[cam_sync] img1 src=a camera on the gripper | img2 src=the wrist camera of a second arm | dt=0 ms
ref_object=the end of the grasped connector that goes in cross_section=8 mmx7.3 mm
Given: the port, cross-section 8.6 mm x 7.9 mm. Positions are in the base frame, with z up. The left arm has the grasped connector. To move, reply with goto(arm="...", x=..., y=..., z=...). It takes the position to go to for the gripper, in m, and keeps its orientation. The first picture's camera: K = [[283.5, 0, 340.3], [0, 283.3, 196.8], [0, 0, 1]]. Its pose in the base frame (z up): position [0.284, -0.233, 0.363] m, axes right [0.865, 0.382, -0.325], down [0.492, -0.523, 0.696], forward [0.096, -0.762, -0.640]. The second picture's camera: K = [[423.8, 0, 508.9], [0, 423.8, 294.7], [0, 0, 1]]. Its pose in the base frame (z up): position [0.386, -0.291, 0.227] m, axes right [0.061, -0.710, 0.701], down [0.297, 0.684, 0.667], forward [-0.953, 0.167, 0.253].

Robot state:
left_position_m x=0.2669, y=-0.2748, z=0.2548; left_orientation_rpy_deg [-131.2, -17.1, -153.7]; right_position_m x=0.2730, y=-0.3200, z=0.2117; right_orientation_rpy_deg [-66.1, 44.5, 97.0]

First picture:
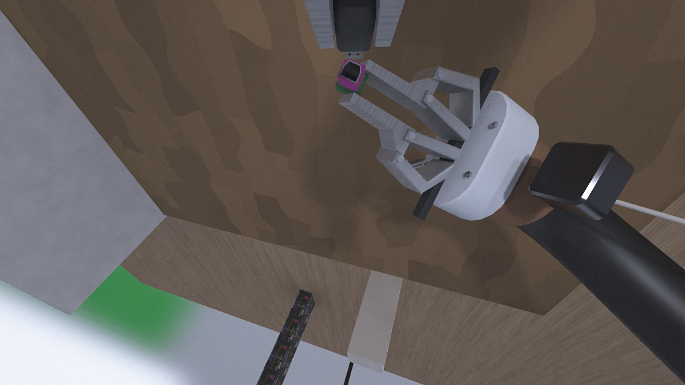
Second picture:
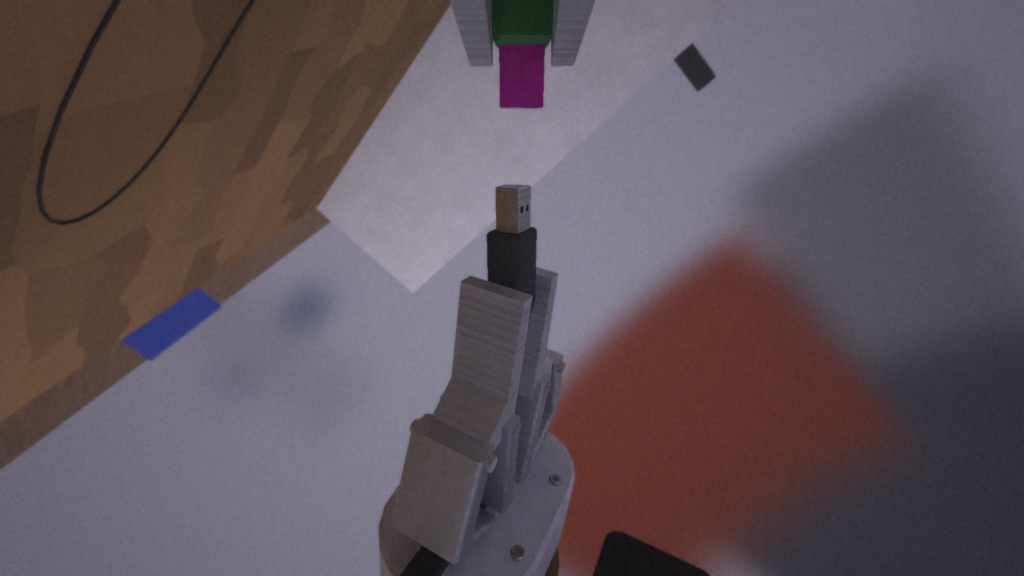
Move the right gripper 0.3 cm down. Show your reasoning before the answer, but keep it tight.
Now at x=0.2730, y=-0.3200, z=0.2117
Move by x=0.0000, y=0.0000, z=-0.0030
x: 0.2730 + 0.0000 = 0.2730
y: -0.3200 + 0.0000 = -0.3200
z: 0.2117 - 0.0030 = 0.2087
Answer: goto(arm="right", x=0.2730, y=-0.3200, z=0.2087)
